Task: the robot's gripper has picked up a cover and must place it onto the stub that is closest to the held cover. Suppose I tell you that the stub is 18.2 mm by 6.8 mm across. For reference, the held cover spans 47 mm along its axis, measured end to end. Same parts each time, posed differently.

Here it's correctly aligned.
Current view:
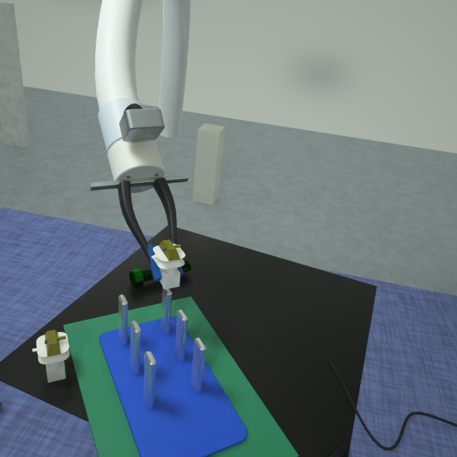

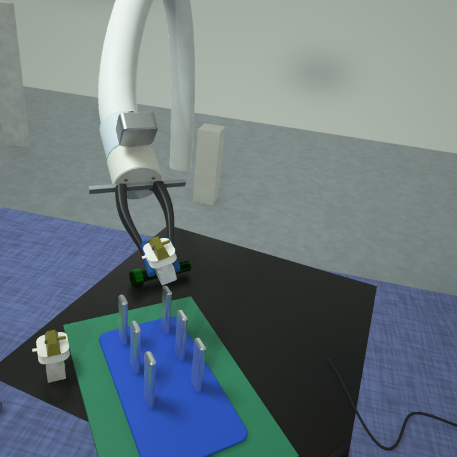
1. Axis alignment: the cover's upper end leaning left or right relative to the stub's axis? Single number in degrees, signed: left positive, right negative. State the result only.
11.8
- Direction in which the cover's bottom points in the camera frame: [0.09, 0.77, 0.63]

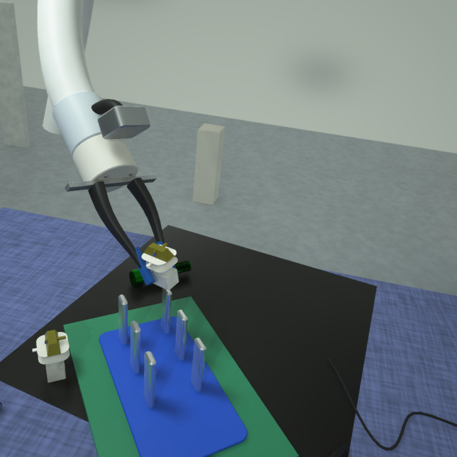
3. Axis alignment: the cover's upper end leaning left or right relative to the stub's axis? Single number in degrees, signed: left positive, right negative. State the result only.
10.4
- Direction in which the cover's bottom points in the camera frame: [0.07, 0.83, 0.55]

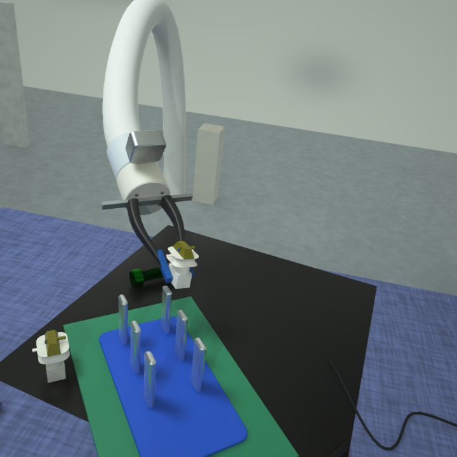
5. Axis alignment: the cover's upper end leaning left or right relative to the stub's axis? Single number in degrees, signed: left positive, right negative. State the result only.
-6.2
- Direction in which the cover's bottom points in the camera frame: [-0.20, 0.92, 0.33]

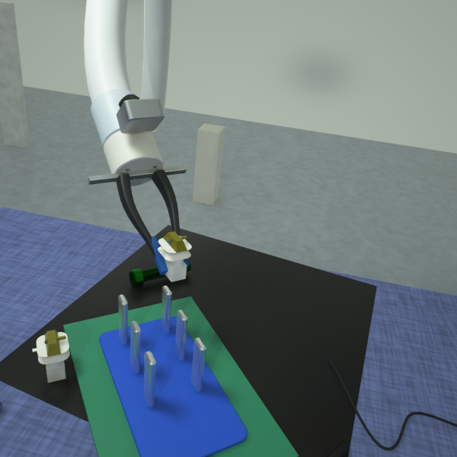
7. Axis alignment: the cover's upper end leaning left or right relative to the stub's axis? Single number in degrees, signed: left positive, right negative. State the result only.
-0.4
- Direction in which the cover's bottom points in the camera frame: [-0.11, 0.88, 0.47]
